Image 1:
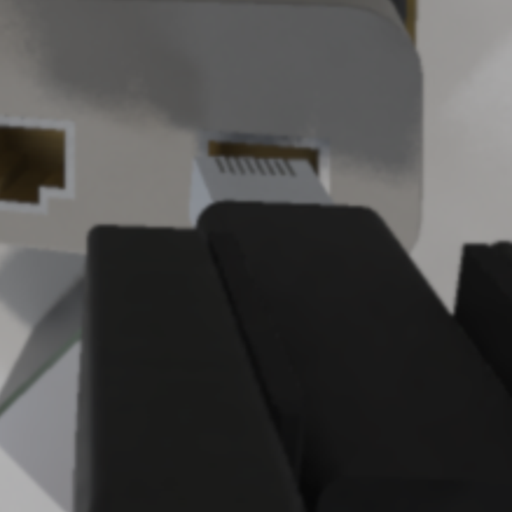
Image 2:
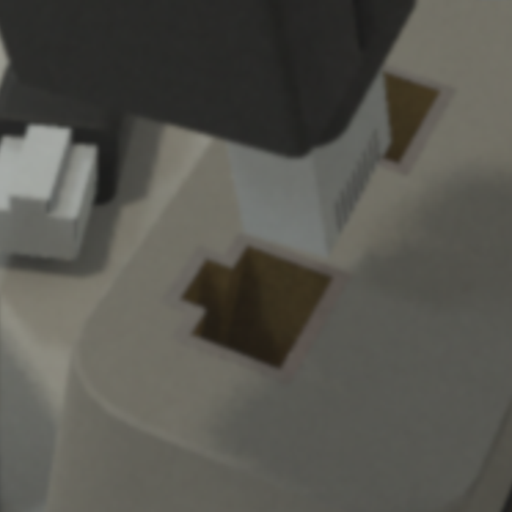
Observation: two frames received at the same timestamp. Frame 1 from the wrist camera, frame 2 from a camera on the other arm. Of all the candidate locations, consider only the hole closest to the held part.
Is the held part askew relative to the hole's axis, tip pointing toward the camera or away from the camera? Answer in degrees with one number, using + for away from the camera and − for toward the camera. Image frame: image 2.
14.8

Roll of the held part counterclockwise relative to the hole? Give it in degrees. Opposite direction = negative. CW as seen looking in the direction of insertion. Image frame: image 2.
-3.8

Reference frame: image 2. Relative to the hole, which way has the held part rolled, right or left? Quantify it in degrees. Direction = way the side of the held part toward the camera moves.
3.8 deg left

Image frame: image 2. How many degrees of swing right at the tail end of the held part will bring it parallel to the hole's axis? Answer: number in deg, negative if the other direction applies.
13.5

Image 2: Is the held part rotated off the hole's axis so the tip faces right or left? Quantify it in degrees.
13.5 deg right
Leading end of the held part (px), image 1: [246, 186]
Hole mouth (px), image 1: [262, 175]
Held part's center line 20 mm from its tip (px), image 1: [300, 295]
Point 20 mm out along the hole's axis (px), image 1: [249, 230]
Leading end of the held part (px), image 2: [318, 189]
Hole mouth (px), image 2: [263, 305]
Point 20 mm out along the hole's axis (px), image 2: [309, 98]
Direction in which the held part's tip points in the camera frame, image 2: [0.20, 0.68, 0.71]
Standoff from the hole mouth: 12 mm
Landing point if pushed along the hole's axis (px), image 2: [290, 308]
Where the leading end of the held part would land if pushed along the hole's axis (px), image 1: [254, 158]

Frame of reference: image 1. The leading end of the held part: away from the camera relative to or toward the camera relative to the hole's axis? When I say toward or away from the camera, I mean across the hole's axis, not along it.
Toward

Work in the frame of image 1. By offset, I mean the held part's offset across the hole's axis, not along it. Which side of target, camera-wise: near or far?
Near.
